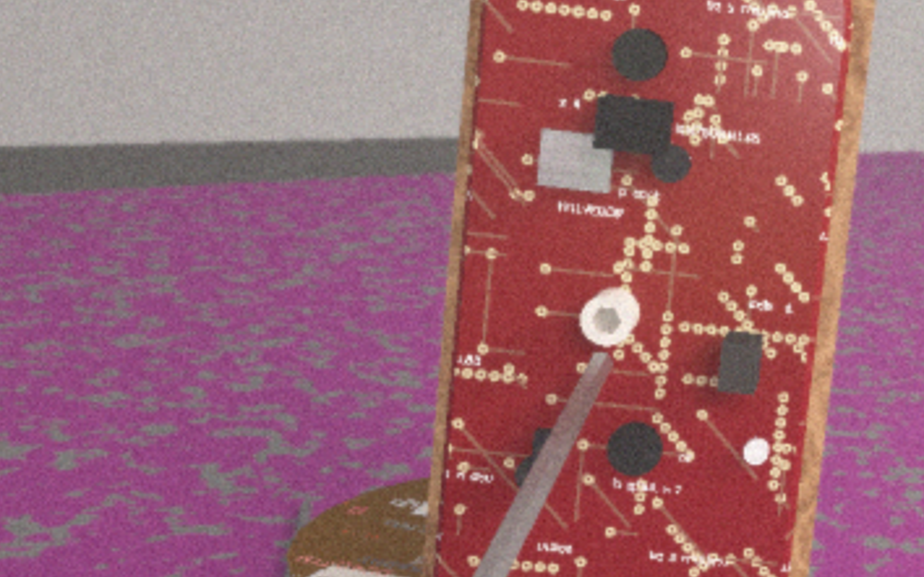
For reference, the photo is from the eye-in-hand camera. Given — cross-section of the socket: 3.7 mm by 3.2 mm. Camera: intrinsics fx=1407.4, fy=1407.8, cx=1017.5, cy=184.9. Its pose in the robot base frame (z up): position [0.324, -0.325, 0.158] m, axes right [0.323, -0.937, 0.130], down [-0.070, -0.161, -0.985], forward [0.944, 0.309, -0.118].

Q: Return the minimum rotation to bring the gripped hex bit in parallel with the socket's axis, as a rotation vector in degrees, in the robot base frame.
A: [-5, 10, 0]
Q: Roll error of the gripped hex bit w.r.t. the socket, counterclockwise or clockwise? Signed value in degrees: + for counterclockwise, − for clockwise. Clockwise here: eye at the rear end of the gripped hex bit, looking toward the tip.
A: 6
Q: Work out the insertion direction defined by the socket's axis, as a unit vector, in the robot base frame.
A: [0.92, 0.40, 0.00]
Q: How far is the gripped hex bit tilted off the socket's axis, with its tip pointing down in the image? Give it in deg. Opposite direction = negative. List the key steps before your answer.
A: Tip at (601, 362)
30 mm back along its center line: (535, 489)
If it were straight, that would be at (539, 436)
The difference has a component of 54.7 px down in the image
At about 9.38 px/mm, that's 54.7 / 9.38 = 5.8 mm
Its rear end leans asin(5.8 / 30) = 11° that way, so its tip points up in the image
So: -11
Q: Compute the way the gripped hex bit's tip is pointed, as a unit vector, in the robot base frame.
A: [0.90, 0.39, 0.20]
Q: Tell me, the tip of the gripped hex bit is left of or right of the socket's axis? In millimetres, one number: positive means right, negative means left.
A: -0.4
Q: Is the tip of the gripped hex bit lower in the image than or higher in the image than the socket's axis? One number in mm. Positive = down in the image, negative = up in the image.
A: 4.8
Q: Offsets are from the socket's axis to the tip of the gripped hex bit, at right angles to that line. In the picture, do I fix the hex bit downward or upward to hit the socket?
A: Fix it upward in the picture.
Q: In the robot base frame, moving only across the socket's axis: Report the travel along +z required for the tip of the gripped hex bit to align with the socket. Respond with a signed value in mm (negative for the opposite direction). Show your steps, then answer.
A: Move right ≈ 0.4 mm, along [0.40, -0.91, 0.13]
Move down in the image ≈ -4.8 mm, along [0.05, -0.12, -0.99]
z: 0.4 × 0.13 + -4.8 × -0.99 = 4.8 mm
So: 4.8
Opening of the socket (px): (606, 320)
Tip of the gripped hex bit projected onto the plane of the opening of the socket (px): (604, 358)
